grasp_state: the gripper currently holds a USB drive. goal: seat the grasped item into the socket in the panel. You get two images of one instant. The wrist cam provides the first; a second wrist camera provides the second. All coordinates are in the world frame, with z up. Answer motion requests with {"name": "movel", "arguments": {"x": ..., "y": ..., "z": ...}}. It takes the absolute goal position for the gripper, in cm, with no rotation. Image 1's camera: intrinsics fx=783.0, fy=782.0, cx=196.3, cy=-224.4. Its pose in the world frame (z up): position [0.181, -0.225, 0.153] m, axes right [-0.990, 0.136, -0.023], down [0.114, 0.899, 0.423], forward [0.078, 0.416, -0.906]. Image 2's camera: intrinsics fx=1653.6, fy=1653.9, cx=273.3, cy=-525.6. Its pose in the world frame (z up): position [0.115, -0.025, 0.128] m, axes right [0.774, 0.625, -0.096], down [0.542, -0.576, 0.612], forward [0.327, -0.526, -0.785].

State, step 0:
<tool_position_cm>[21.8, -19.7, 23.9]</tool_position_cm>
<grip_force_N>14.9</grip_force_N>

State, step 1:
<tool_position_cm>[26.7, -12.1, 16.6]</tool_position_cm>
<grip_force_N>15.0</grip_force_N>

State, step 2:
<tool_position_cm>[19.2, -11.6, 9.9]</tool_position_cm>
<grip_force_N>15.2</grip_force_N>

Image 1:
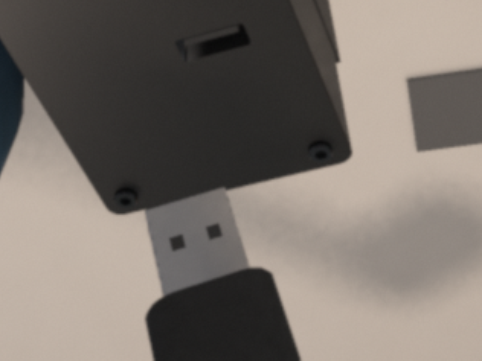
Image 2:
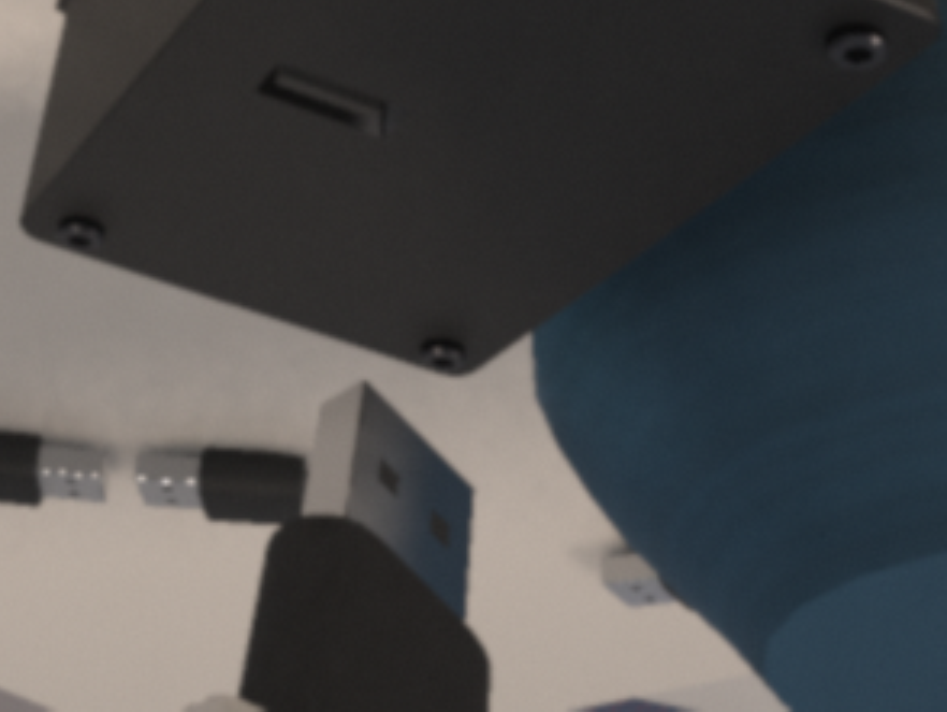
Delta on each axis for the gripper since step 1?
[-7.5, 0.5, -6.7]
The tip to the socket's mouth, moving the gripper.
{"name": "movel", "arguments": {"x": 18.7, "y": -12.1, "z": 7.2}}
